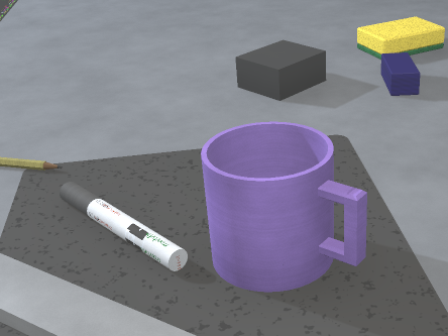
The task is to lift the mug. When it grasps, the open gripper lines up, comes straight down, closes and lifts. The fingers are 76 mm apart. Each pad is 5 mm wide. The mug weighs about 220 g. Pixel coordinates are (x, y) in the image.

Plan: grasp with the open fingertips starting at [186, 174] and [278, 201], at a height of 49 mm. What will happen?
It's held firmly, and lifts cleanly.
